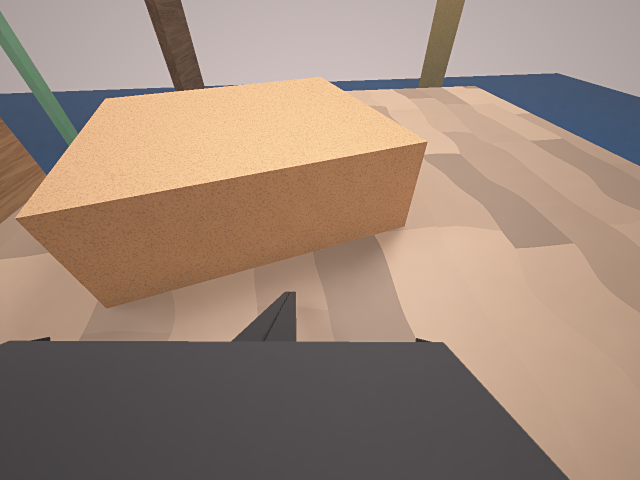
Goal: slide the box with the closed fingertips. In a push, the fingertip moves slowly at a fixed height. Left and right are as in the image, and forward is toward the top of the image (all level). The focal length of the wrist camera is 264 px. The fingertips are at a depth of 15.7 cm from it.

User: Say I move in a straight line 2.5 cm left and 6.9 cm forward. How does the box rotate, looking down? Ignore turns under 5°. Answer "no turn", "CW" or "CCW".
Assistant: no turn
